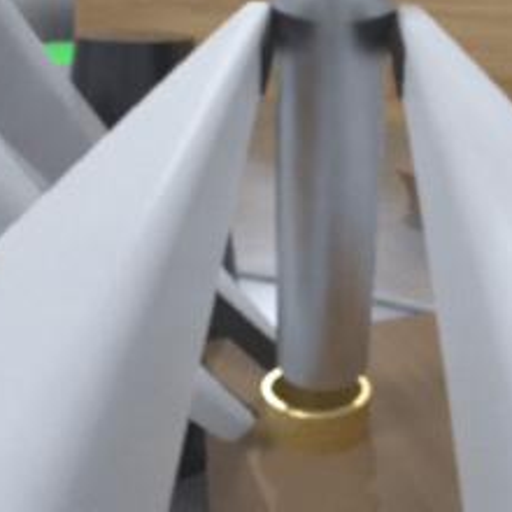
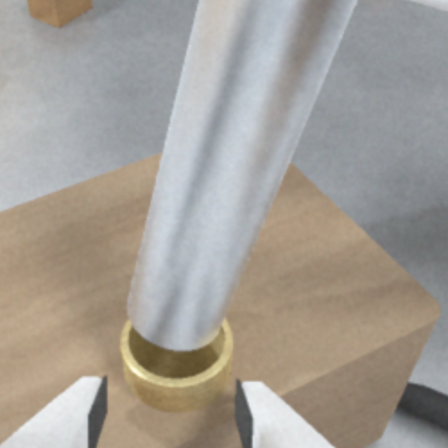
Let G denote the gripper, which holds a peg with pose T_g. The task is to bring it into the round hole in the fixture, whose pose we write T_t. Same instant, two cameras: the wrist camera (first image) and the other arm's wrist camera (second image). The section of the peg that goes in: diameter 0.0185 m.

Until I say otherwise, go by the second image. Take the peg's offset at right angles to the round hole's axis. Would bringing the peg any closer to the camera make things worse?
No

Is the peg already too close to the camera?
No

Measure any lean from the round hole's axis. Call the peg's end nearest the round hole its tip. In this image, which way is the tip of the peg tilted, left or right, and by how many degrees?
Left, 13 degrees

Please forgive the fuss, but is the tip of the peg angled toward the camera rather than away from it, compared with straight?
Yes

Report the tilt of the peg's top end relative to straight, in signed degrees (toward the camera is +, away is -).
-3°

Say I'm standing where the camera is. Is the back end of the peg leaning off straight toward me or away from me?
Away
